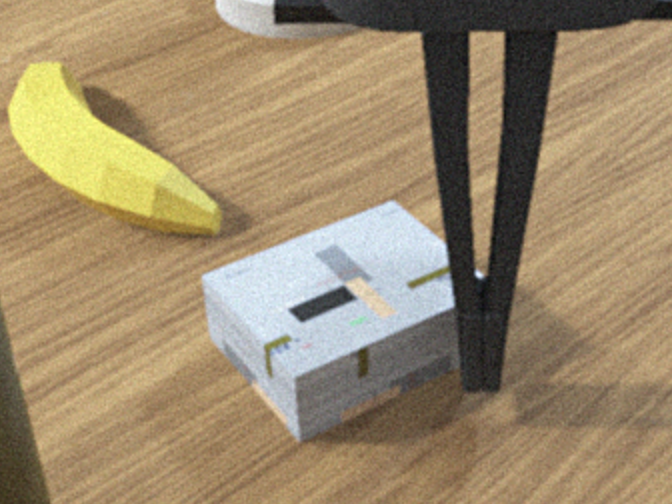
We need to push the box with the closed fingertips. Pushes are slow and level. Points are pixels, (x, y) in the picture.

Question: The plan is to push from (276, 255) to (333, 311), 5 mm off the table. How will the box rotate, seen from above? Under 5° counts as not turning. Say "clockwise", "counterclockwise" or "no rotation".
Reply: no rotation
